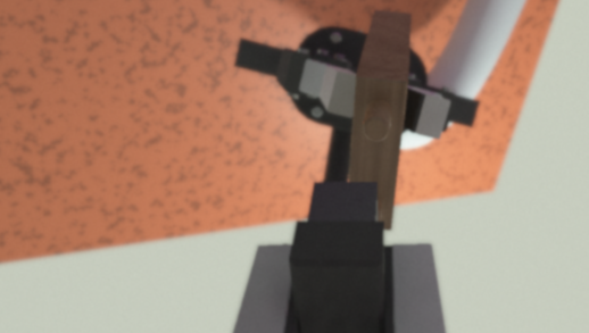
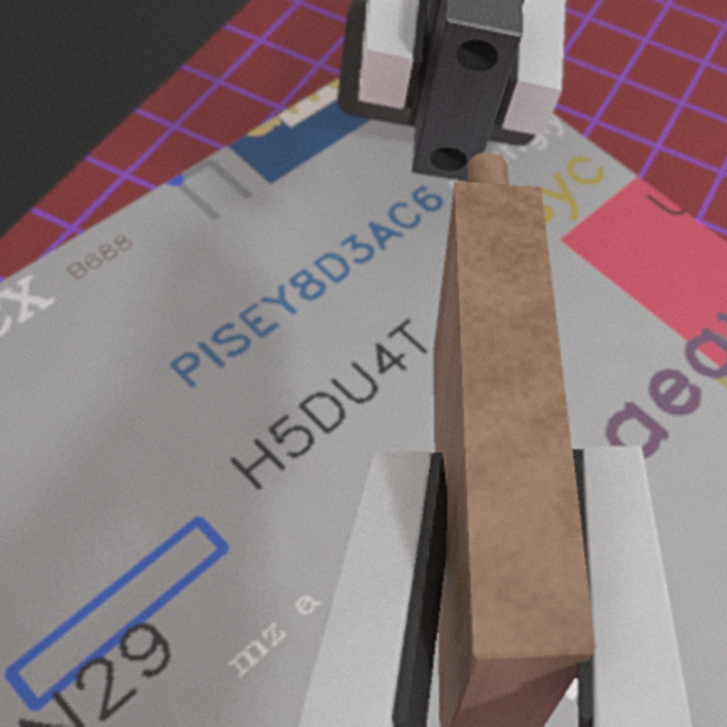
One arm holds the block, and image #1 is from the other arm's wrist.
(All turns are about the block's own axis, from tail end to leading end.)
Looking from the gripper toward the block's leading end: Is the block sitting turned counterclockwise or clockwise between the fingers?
clockwise

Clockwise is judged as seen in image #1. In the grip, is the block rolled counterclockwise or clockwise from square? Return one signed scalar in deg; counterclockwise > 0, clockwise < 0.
+11

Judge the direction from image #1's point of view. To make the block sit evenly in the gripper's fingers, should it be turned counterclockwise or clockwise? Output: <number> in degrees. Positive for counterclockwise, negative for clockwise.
-11

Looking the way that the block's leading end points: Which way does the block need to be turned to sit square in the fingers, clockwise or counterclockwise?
counterclockwise
